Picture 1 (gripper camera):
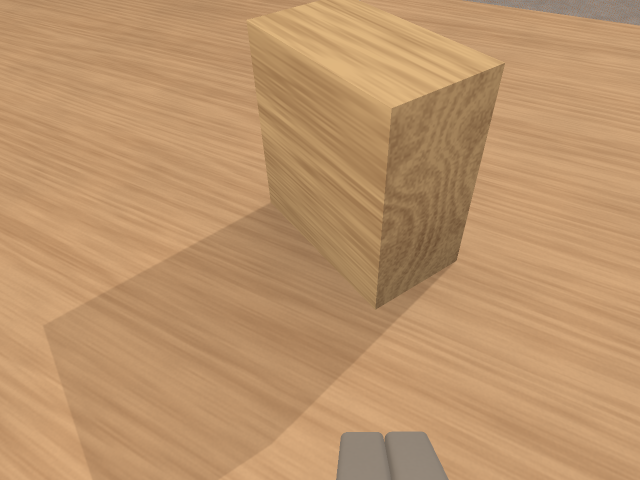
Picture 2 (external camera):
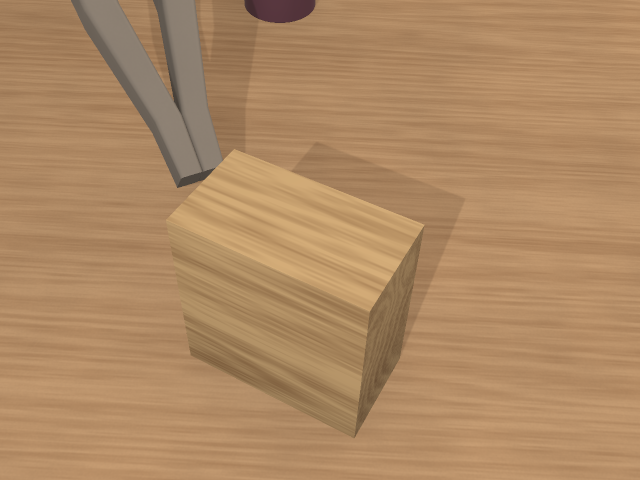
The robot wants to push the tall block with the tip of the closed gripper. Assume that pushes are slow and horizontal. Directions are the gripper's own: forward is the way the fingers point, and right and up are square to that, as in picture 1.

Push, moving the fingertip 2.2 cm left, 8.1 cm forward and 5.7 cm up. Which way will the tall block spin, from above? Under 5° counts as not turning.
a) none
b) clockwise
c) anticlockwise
b
